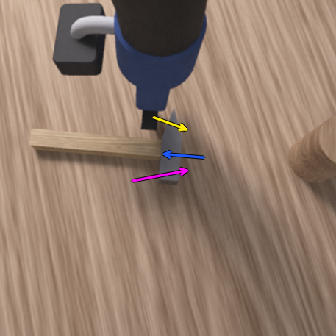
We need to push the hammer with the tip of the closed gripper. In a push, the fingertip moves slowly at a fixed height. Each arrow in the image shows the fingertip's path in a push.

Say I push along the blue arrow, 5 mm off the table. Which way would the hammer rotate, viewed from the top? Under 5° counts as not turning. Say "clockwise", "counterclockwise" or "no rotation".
no rotation
